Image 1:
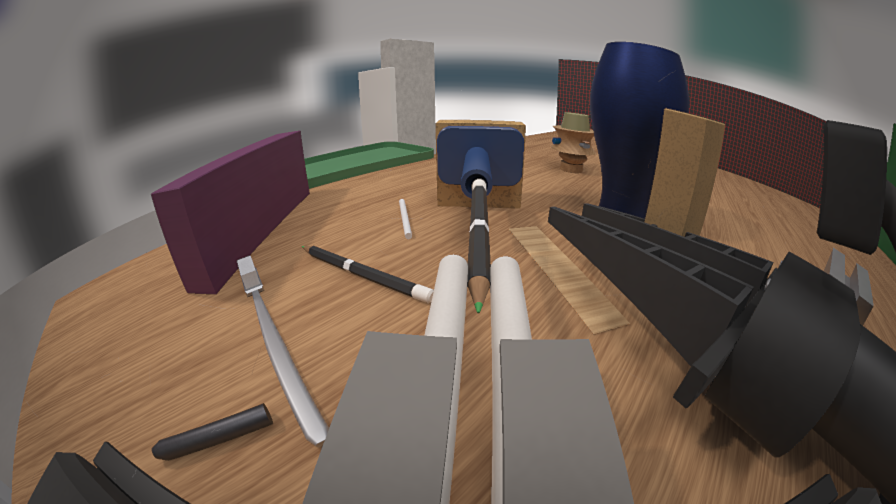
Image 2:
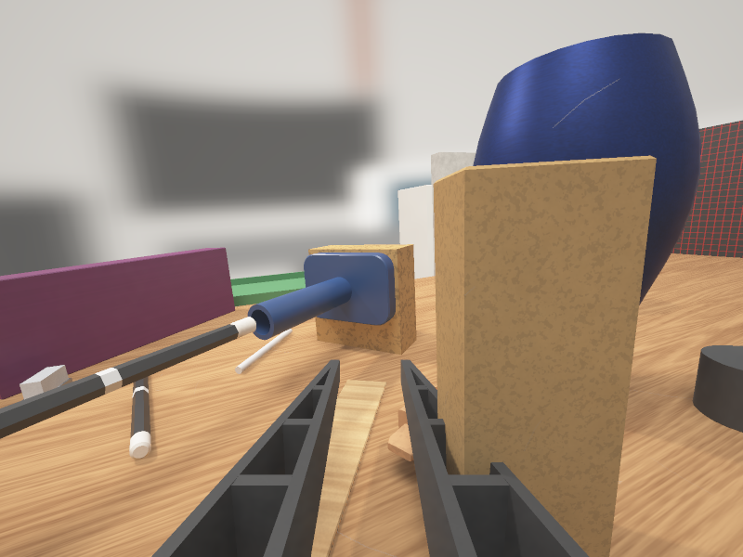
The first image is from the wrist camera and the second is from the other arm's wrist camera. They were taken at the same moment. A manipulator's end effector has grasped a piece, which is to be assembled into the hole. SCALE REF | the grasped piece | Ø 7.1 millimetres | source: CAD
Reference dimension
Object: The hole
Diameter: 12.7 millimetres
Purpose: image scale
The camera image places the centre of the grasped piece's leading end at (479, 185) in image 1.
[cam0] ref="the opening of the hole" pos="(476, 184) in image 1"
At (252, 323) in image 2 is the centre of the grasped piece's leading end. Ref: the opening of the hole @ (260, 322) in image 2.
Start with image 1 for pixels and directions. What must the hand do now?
It's lined up and straight, so slide it straight in.
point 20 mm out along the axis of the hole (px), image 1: (476, 196)
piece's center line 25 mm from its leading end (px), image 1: (479, 201)
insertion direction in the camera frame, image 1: [0.09, -0.49, 0.87]
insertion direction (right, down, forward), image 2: [0.49, -0.21, 0.85]
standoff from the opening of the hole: 6 mm
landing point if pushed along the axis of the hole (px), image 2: (262, 319)
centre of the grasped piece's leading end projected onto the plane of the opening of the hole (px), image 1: (479, 182)
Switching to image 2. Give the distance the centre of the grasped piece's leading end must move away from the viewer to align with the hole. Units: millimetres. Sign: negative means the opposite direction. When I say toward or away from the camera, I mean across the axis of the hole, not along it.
2
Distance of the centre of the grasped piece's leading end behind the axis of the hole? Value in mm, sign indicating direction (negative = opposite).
-2
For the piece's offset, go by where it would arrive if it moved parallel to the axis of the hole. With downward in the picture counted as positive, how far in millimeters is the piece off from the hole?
-1 mm
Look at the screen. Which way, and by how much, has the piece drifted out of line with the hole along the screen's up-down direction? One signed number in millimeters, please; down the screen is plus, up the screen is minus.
-1 mm
